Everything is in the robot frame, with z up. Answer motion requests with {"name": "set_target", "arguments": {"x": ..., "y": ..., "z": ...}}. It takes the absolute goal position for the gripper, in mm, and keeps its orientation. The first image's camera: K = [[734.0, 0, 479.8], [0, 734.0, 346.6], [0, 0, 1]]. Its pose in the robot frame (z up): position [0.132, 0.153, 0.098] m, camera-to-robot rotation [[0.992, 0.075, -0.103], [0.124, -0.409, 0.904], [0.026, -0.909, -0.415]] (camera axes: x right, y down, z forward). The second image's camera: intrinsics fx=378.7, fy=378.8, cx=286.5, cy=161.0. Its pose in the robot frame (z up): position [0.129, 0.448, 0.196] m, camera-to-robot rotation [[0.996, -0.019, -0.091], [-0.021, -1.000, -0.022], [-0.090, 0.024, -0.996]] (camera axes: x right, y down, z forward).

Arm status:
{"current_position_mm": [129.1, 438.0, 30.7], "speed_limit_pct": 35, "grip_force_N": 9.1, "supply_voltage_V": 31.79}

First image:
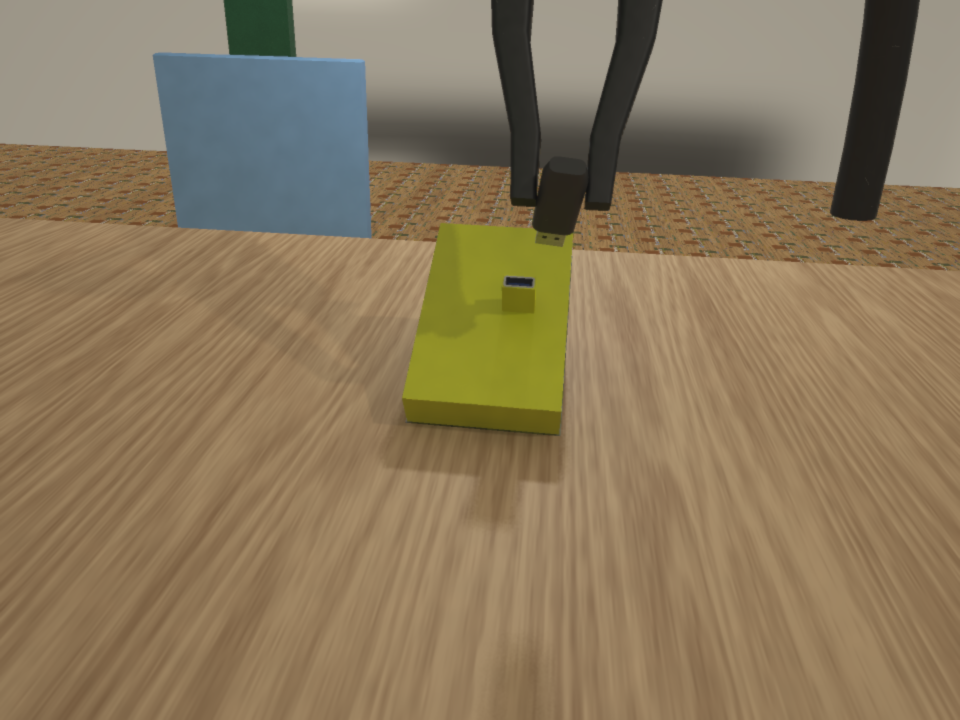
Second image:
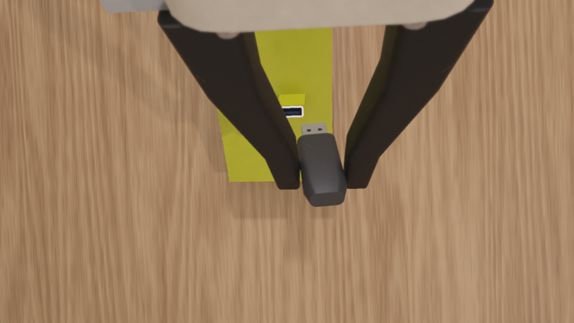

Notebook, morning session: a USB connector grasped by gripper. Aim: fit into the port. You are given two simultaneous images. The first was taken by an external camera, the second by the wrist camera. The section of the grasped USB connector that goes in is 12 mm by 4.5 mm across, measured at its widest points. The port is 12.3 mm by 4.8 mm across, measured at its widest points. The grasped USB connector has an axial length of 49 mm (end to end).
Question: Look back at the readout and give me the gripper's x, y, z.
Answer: [129.1, 438.0, 30.7]
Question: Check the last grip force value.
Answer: 9.1 N
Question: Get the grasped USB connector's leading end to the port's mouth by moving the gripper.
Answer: {"name": "set_target", "arguments": {"x": 116.4, "y": 448.2, "z": 7.7}}
